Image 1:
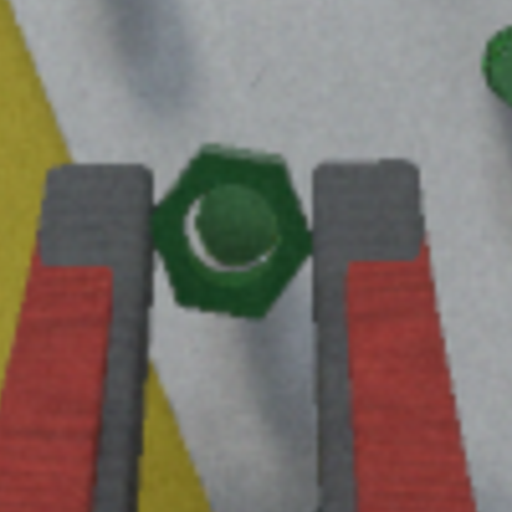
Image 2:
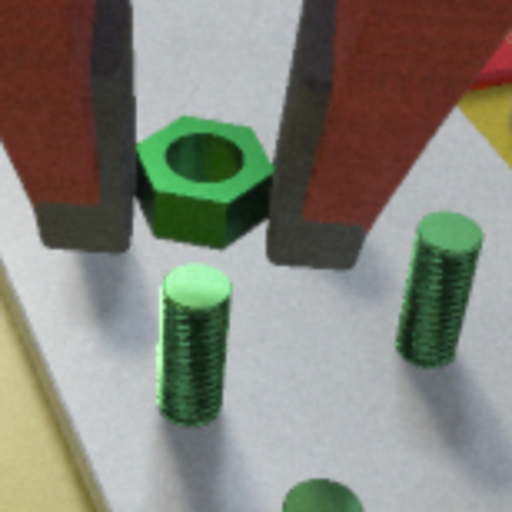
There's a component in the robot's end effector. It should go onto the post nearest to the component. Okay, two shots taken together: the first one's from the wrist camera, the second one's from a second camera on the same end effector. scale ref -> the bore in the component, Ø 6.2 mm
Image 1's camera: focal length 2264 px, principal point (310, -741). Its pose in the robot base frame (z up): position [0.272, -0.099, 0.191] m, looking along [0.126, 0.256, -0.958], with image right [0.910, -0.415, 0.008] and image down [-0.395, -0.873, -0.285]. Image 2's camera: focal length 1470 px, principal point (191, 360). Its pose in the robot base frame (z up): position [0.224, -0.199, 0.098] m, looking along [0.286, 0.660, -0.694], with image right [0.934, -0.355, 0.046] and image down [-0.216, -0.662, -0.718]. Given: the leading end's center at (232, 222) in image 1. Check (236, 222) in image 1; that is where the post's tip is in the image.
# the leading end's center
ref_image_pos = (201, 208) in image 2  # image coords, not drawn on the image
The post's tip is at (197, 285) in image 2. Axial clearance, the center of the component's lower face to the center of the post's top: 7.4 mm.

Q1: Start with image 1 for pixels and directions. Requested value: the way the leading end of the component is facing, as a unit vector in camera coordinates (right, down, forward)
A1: [-0.02, 0.25, 0.97]

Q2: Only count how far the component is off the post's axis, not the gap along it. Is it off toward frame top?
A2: Yes

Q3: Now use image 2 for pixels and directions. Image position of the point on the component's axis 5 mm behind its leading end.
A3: (204, 158)

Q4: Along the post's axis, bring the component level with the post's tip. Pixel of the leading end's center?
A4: (196, 278)

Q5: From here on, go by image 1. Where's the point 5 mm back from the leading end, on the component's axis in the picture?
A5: (231, 235)

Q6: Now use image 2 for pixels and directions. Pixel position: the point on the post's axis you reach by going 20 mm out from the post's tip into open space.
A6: (210, 79)

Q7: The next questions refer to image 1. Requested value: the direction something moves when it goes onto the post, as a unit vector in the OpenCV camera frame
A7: [-0.01, 0.29, 0.96]

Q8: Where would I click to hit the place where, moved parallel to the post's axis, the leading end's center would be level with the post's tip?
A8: (235, 210)
